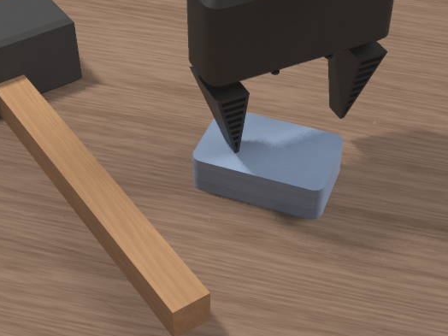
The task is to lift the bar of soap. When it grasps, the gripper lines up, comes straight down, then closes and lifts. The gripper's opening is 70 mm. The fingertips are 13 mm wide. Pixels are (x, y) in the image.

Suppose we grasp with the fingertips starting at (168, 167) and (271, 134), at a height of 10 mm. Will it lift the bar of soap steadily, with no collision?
No
